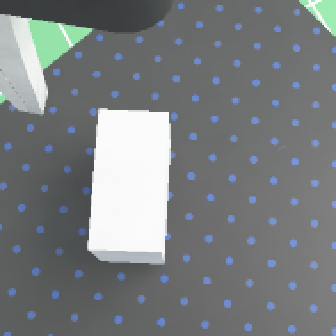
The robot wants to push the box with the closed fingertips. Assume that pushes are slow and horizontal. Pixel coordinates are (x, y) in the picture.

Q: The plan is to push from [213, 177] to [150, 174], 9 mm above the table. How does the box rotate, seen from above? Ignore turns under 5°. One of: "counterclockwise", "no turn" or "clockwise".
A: counterclockwise
